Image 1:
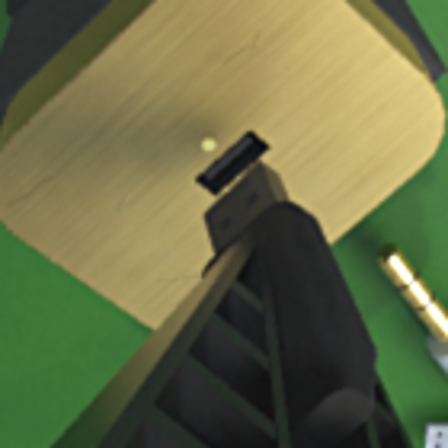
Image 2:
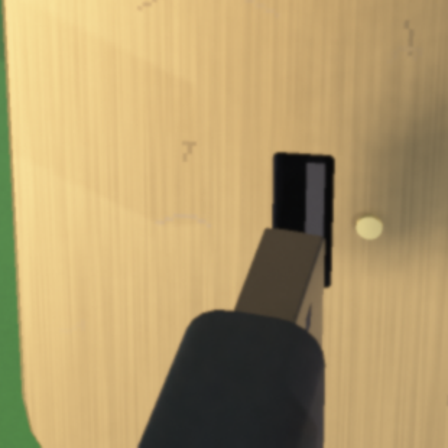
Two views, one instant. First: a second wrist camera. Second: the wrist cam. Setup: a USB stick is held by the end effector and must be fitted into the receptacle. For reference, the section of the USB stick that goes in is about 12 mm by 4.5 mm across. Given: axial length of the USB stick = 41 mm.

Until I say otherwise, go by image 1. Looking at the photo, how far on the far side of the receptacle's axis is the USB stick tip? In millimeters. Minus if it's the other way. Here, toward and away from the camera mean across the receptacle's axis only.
-0.5
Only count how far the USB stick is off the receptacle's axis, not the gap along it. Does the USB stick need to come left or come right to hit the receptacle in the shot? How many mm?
Left, 0.6 mm
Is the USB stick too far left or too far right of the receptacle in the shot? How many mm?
Right, 0.6 mm
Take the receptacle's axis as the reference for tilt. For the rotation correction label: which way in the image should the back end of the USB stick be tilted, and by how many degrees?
Left, 8°
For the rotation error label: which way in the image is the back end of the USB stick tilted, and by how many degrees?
Right, 8°
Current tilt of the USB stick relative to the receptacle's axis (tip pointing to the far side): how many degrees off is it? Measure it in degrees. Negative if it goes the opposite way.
-4
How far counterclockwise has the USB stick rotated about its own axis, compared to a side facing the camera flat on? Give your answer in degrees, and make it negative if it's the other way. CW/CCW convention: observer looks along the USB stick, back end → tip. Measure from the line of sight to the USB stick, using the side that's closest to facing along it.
29
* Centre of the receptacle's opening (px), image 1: (232, 163)
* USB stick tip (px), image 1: (240, 193)
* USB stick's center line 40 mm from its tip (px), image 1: (321, 422)
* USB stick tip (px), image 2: (294, 295)
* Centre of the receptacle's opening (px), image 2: (302, 221)
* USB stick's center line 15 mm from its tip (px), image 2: (245, 435)
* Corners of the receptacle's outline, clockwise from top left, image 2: (272, 151), (335, 155), (331, 289), (270, 284)
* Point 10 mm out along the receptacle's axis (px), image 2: (293, 296)
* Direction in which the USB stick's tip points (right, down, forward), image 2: [0.26, -0.44, 0.86]
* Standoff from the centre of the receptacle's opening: 8.7 mm
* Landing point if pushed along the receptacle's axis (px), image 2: (302, 229)
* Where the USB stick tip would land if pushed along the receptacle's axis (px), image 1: (236, 160)
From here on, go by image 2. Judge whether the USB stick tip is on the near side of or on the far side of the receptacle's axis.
Far side
